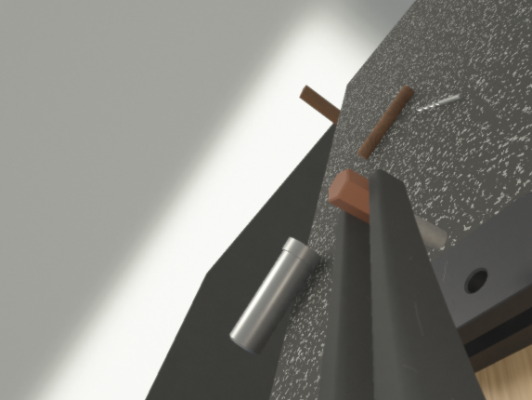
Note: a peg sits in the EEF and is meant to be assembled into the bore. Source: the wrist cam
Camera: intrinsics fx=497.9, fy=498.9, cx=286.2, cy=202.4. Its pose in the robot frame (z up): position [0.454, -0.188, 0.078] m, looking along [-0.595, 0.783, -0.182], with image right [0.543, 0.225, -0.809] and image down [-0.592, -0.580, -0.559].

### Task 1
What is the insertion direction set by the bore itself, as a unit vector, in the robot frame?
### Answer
[0.00, 0.00, -1.00]
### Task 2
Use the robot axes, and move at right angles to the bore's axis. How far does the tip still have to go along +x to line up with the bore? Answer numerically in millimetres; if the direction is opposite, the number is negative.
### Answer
-3.8
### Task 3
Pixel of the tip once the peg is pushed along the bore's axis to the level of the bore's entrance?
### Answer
(485, 273)
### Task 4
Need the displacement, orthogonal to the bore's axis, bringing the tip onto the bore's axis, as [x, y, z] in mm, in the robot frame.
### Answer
[-3.8, -0.1, 0.0]
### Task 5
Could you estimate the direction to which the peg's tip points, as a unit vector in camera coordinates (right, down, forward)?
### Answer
[0.85, 0.44, 0.28]
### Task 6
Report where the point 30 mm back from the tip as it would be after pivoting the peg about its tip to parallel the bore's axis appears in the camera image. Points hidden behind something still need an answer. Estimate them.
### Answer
(358, 180)
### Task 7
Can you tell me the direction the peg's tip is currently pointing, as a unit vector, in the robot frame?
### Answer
[0.04, 0.16, -0.99]
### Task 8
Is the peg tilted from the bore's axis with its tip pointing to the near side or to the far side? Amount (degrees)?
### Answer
far side, 6.8°
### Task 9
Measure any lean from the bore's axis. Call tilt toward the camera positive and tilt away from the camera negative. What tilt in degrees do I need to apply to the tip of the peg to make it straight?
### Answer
+6.8°
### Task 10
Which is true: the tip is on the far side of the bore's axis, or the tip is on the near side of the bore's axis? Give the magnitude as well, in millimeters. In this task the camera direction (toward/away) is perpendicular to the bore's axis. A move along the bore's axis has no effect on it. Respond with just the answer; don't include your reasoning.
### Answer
near side, 1.9 mm
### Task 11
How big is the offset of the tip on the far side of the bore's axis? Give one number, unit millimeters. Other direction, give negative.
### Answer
-1.9
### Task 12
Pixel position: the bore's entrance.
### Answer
(475, 280)
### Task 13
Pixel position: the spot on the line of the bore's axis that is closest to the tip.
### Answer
(430, 247)
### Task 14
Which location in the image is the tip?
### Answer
(439, 240)
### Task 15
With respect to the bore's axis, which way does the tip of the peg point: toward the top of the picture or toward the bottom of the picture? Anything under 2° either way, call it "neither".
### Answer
up
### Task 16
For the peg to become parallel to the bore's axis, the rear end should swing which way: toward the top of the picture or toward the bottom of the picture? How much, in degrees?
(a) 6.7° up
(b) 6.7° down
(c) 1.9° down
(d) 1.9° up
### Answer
a
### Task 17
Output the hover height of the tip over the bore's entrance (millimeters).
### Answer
18.1 mm
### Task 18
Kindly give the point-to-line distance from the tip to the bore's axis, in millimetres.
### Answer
3.8 mm
